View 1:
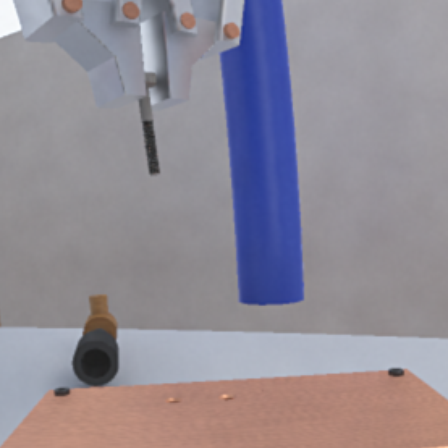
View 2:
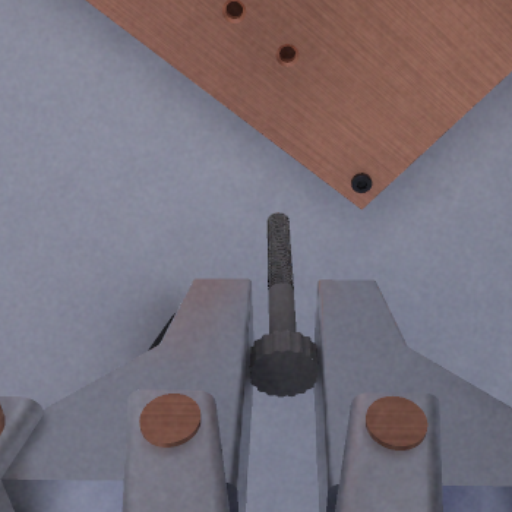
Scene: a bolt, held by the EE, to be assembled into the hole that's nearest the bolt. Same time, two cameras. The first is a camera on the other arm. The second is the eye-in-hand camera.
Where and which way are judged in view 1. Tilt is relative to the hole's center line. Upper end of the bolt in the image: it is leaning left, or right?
left
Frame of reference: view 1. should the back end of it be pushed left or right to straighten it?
right
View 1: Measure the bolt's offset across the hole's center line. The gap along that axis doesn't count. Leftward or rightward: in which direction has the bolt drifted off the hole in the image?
Leftward
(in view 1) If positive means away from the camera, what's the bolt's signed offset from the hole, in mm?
+3 mm
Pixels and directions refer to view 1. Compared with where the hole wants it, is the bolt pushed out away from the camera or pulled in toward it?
Pushed out
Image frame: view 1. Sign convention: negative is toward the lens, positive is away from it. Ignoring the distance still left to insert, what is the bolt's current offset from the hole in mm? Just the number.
3
